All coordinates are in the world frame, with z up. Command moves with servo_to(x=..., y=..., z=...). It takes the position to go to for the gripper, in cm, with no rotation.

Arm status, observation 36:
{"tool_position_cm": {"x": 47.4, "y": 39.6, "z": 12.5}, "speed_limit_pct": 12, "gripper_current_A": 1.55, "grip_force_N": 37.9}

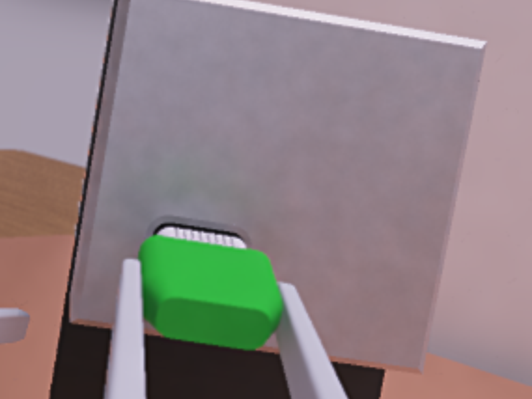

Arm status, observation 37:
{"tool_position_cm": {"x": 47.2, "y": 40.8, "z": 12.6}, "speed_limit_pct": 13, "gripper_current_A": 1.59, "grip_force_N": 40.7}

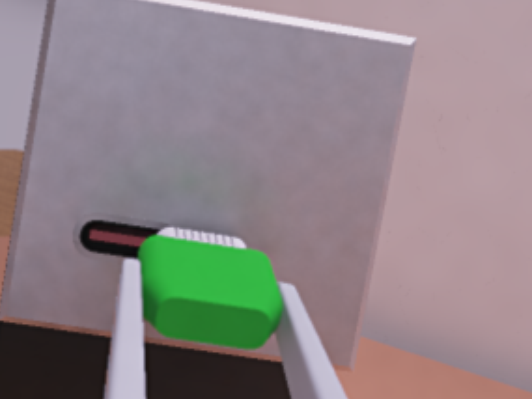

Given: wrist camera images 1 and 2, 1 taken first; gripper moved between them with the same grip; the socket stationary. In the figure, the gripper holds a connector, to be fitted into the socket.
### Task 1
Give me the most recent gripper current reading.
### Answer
1.59 A

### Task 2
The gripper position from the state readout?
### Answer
{"x": 47.2, "y": 40.8, "z": 12.6}
